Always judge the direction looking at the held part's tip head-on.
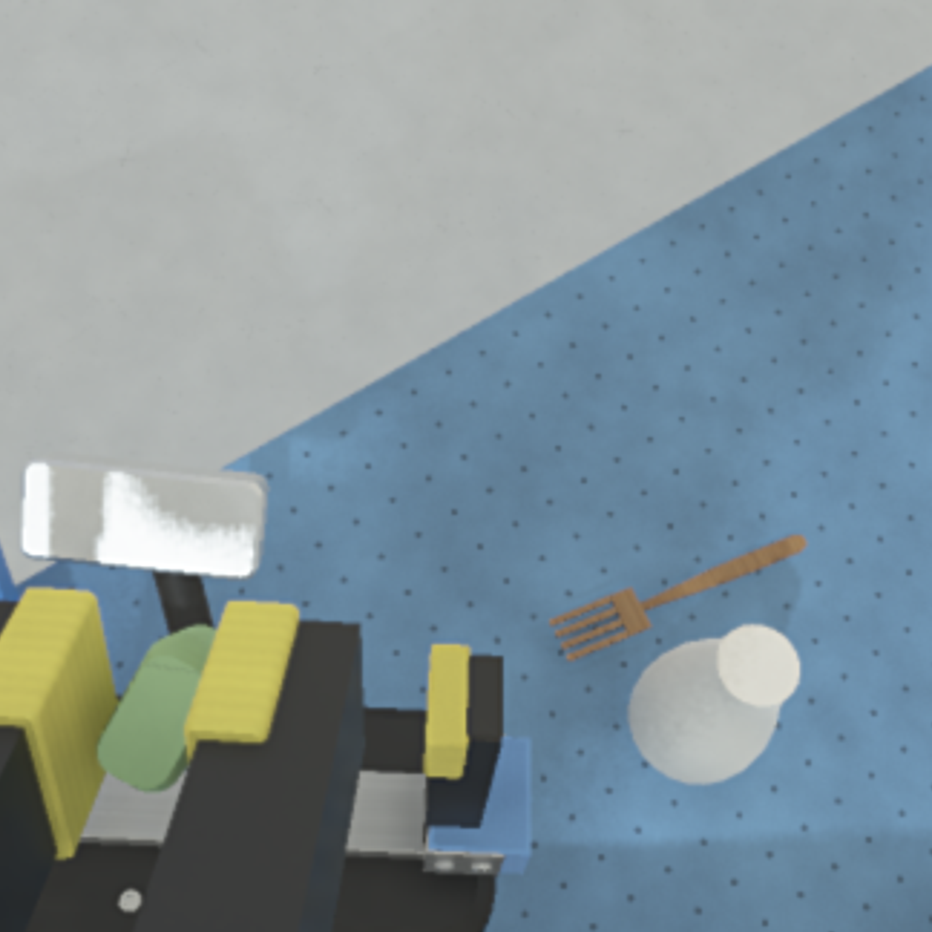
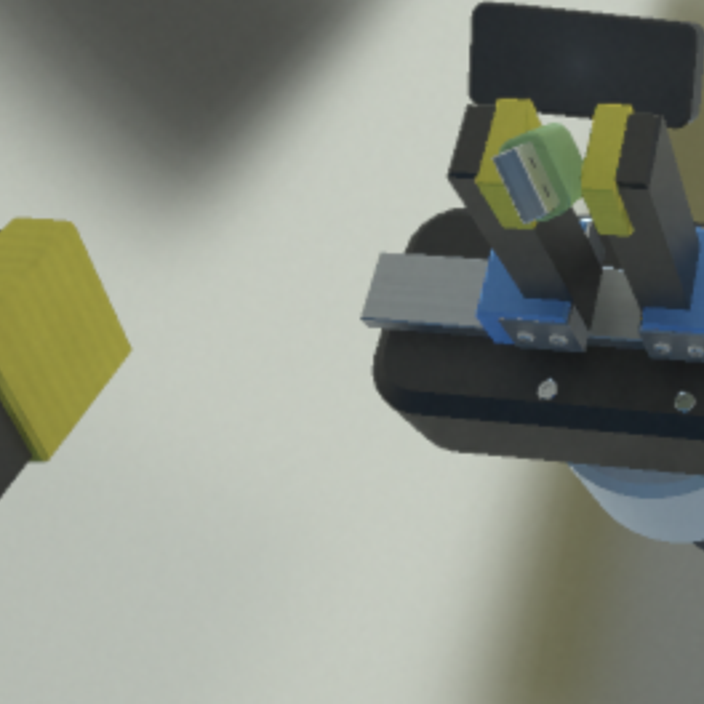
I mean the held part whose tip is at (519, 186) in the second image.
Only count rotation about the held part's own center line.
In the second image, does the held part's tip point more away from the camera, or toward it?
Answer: toward

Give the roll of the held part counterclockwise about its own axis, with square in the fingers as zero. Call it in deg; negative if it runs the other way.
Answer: 26

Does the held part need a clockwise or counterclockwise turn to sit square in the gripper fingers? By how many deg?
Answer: 26 deg clockwise
